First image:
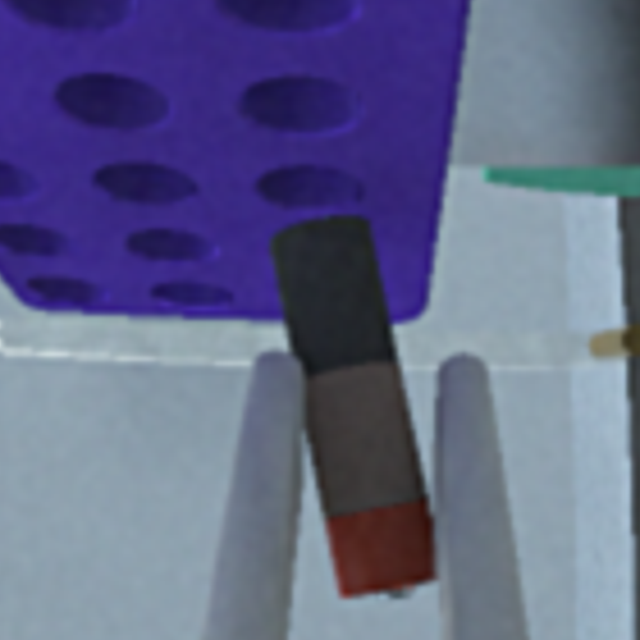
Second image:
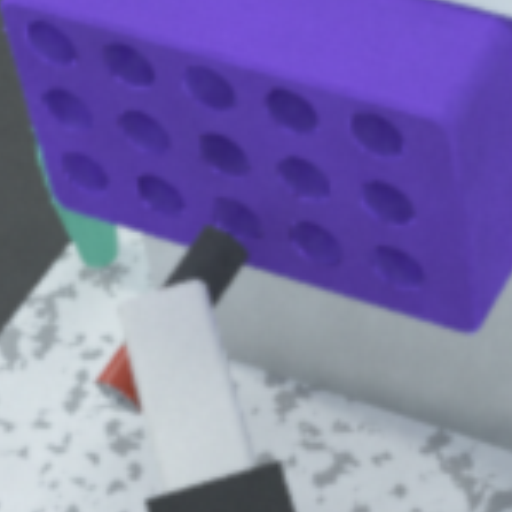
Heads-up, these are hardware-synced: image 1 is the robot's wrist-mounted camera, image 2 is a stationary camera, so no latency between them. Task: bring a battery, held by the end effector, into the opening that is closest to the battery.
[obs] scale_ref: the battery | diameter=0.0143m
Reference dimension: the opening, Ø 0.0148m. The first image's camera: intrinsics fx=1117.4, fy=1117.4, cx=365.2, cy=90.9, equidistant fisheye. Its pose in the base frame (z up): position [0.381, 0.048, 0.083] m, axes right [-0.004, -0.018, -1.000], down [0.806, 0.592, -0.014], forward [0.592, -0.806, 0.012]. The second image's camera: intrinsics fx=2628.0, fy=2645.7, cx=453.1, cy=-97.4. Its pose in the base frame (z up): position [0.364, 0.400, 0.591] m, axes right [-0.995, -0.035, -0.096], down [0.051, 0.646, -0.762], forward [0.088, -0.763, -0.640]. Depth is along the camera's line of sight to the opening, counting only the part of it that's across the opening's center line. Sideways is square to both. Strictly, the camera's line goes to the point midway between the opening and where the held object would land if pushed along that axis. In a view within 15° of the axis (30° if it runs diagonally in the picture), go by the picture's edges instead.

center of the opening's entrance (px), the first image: [309, 190]
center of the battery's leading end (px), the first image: [319, 230]
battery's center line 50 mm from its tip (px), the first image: [393, 589]
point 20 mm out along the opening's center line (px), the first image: [304, 325]
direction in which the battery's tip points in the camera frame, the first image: [-0.20, -0.91, 0.37]
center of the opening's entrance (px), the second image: [236, 219]
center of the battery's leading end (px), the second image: [227, 241]
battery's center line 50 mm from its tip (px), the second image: [117, 398]
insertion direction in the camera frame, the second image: [0.43, -0.61, 0.66]
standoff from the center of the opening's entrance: 0.63 cm
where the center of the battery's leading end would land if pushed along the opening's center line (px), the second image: [238, 224]
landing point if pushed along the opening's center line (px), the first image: [320, 189]
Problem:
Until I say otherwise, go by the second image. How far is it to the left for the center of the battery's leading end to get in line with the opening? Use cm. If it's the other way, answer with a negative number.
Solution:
0.12
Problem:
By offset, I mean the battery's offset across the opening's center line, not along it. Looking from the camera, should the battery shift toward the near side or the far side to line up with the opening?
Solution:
Near side
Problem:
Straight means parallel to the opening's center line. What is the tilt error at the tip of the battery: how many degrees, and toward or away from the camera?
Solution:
15° toward the camera
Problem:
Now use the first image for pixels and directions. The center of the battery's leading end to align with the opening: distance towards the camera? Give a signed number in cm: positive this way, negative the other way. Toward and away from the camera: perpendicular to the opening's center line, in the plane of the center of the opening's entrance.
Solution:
-0.05
